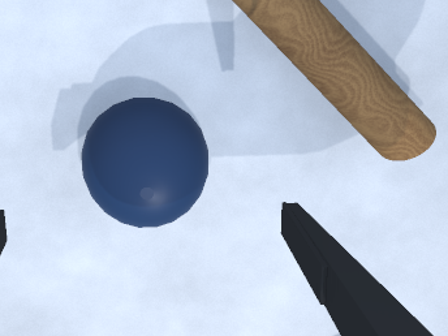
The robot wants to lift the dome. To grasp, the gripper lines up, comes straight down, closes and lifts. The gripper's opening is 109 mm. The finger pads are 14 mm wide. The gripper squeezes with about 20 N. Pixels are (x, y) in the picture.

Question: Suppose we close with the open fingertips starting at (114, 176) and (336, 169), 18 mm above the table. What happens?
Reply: A finger hits the dome on the way in.
